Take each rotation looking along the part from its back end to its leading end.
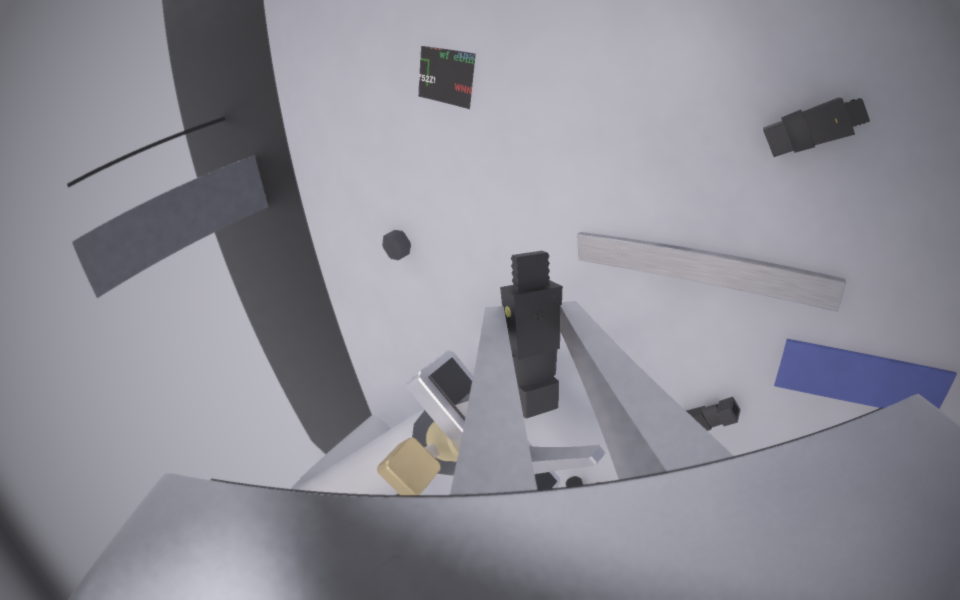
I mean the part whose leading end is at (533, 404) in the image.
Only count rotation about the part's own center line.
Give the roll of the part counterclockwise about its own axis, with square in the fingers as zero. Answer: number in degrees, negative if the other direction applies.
21.0

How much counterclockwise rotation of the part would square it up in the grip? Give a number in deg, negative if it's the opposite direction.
-21.0
